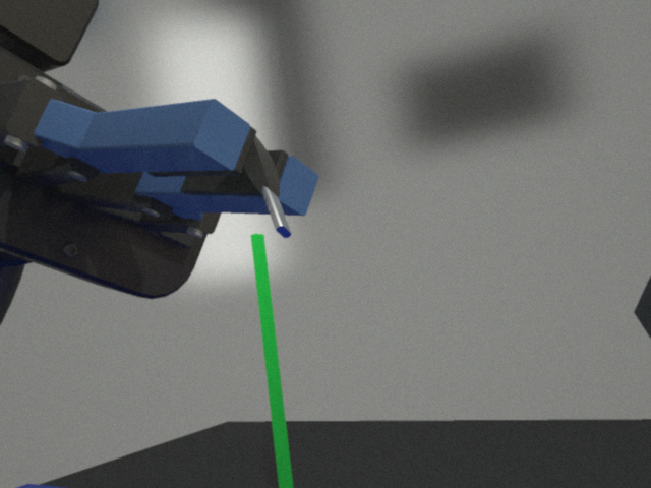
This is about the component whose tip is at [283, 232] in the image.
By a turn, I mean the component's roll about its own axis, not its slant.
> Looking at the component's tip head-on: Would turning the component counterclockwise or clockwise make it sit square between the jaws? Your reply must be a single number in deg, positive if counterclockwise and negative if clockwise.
+10

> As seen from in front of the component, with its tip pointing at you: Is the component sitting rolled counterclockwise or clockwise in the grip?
clockwise

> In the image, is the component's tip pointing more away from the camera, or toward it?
toward
